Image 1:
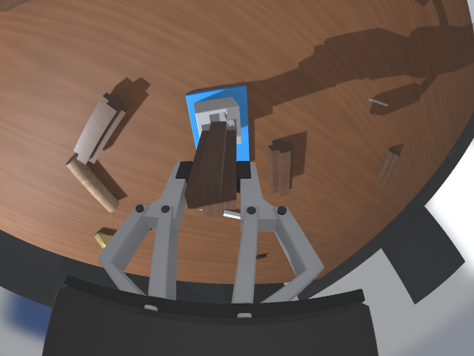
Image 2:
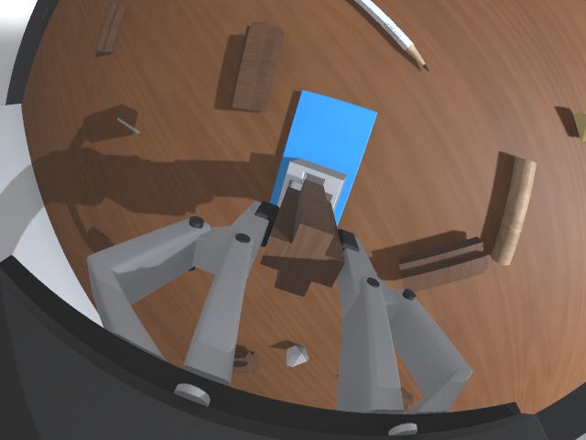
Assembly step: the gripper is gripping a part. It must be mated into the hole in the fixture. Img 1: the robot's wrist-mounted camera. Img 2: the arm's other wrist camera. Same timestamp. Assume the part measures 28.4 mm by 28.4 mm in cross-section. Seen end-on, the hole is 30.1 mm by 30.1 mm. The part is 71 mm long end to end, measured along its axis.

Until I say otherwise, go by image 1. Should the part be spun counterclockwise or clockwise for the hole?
Counterclockwise
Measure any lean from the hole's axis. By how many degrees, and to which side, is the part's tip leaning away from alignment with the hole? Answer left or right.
14 degrees, right
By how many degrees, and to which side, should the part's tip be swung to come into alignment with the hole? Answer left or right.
14 degrees, left
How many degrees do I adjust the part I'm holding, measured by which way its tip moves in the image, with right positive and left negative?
-14°
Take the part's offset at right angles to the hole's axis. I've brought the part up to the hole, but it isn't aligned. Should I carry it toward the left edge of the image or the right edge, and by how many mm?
The right edge, 2.5 mm
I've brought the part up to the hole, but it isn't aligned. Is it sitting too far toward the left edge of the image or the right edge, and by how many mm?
The left edge, 2.5 mm
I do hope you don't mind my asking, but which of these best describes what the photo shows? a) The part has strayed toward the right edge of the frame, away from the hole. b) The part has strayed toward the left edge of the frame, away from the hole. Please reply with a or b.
b
